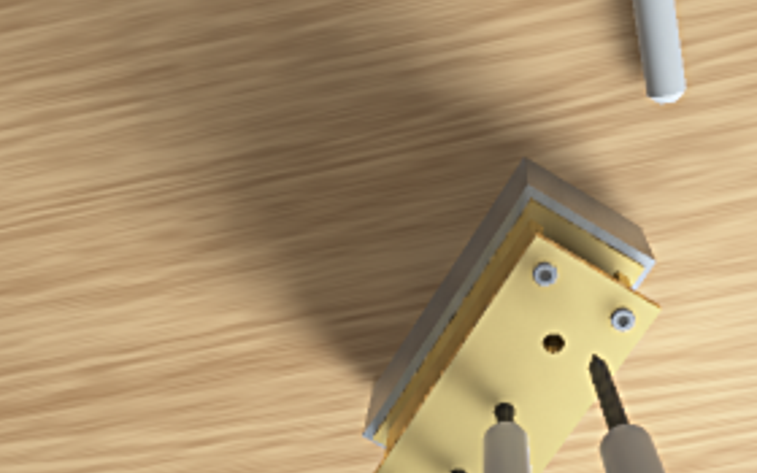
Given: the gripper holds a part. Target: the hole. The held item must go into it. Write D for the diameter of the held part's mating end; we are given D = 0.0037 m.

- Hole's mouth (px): (553, 343)
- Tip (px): (593, 354)
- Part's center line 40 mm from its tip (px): (633, 467)
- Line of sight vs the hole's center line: 25°
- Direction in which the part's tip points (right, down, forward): [-0.06, -0.36, 0.93]
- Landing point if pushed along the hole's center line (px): (590, 341)
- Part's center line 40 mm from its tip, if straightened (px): (618, 466)
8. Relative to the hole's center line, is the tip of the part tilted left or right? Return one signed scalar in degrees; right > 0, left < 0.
-3
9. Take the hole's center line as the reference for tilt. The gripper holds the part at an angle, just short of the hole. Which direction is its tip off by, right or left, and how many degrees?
Left, 3 degrees
